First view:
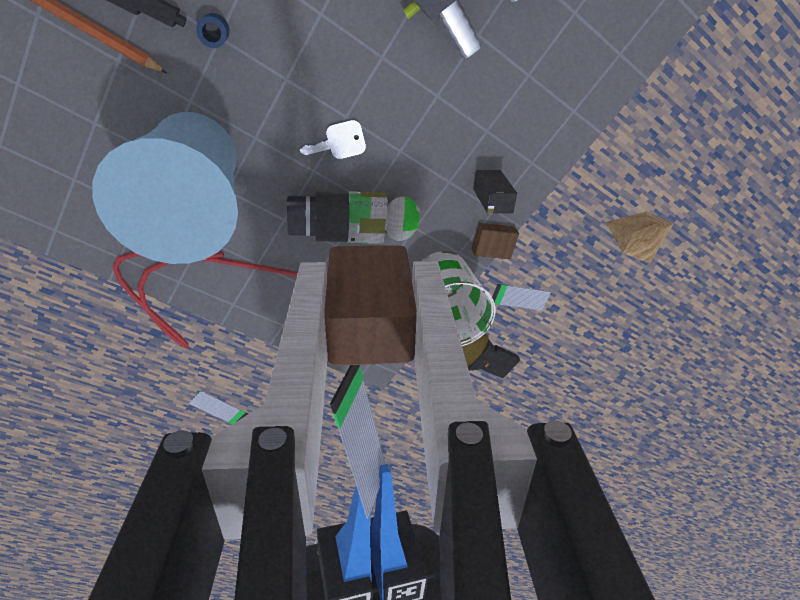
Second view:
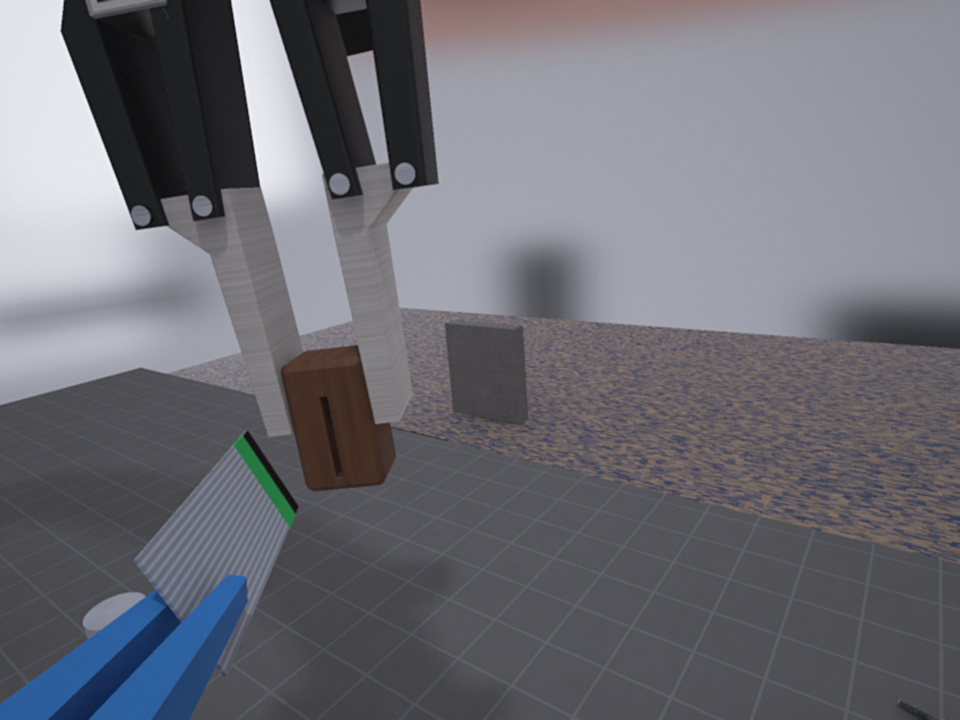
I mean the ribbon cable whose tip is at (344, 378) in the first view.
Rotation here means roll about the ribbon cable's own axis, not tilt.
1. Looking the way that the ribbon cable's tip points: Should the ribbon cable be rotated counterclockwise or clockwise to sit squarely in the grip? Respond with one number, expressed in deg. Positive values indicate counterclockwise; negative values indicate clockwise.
-32
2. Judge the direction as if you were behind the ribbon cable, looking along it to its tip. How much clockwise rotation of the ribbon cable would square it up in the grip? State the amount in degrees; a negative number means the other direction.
+32
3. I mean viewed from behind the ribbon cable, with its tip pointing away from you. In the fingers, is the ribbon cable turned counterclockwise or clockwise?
Counterclockwise
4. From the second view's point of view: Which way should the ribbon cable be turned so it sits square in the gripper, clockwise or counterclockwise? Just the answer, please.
Clockwise
